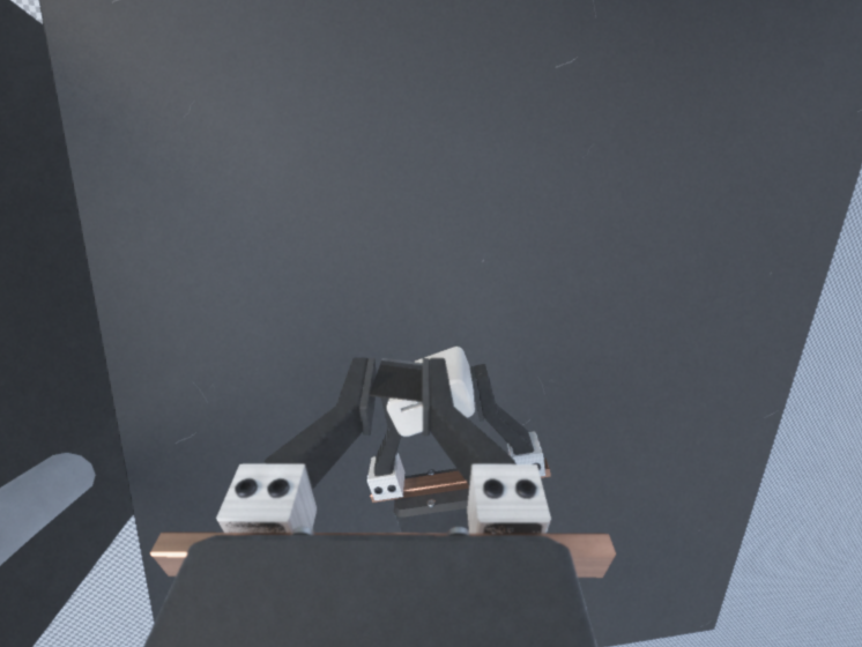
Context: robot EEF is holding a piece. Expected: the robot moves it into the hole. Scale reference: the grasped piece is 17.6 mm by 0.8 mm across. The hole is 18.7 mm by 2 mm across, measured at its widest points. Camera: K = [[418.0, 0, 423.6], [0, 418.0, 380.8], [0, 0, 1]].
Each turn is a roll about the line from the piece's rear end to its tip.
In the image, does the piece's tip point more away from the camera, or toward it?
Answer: Away
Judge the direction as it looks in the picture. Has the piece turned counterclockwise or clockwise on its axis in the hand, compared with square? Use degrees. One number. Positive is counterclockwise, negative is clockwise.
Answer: -7.4
